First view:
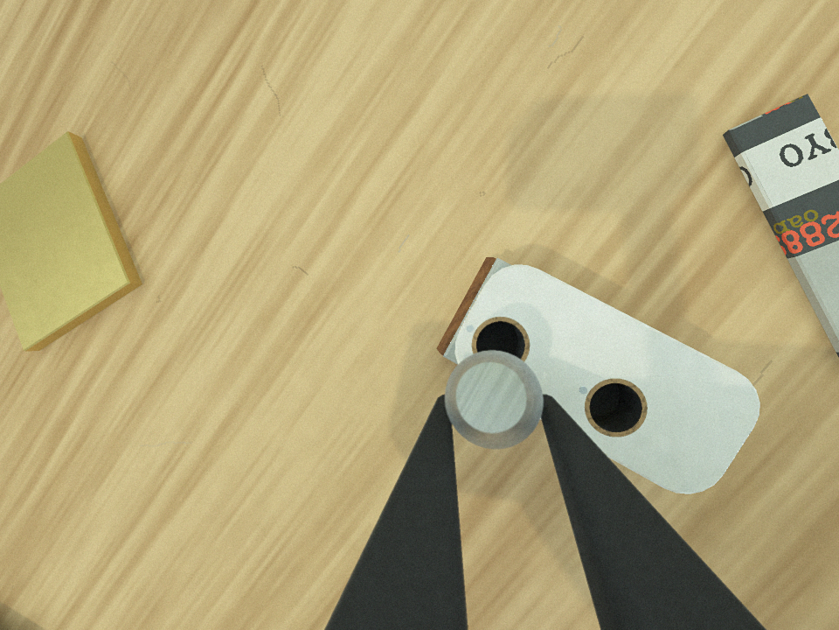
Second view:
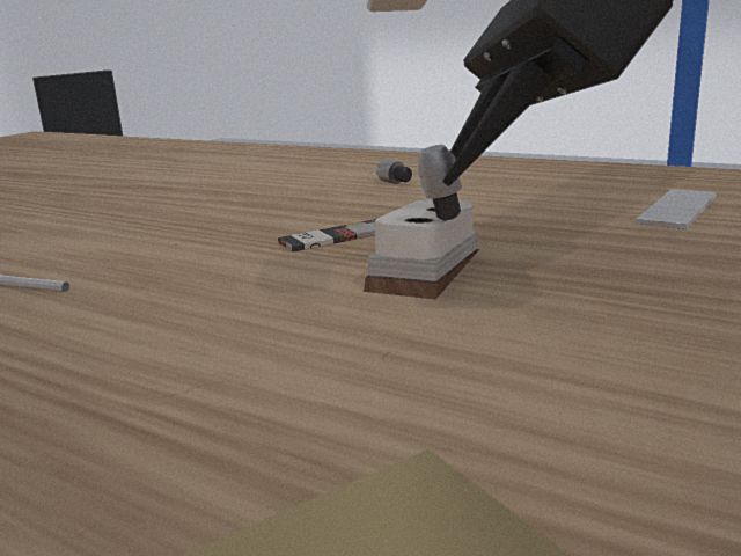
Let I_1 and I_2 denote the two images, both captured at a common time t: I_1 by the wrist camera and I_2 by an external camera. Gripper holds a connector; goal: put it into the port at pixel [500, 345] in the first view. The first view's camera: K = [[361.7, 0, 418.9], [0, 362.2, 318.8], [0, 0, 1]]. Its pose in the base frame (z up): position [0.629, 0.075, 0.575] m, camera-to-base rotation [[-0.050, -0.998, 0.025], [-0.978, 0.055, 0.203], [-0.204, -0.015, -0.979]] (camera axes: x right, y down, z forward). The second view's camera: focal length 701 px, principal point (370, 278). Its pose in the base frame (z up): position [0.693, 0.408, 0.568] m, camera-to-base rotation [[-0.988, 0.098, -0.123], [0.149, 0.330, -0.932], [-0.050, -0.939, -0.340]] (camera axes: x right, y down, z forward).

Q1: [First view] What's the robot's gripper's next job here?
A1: Tilt the connector's back end 7 degrees right and 15 degrees down in the image, pivoting on its leading end. Move the connector 0.7 mm right and 15.3 mm up in the image. Then slide it straight in.

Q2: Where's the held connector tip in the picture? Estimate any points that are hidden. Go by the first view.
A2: (497, 402)

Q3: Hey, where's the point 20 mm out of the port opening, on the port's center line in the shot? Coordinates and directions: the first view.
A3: (509, 354)

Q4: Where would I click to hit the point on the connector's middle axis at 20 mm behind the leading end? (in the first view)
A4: (494, 399)

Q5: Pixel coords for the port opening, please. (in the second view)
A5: (419, 220)

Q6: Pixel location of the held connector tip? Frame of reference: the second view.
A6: (449, 216)

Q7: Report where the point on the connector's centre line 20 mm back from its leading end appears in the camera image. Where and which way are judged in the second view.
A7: (440, 179)

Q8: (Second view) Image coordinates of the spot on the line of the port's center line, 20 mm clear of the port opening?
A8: (419, 180)

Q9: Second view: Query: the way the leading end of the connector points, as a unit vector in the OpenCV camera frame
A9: [0.27, 0.88, 0.39]

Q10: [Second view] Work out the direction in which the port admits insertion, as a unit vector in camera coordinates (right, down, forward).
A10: [0.02, 0.96, 0.26]

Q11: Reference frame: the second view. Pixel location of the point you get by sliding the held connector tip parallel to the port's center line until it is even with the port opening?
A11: (449, 219)

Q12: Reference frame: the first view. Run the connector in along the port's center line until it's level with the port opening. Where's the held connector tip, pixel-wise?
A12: (497, 400)

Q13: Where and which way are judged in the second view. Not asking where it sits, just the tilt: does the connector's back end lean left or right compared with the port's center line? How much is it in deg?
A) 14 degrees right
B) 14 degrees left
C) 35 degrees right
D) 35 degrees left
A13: B

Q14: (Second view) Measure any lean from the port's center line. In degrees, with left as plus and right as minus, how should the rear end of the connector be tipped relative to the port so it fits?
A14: -14°
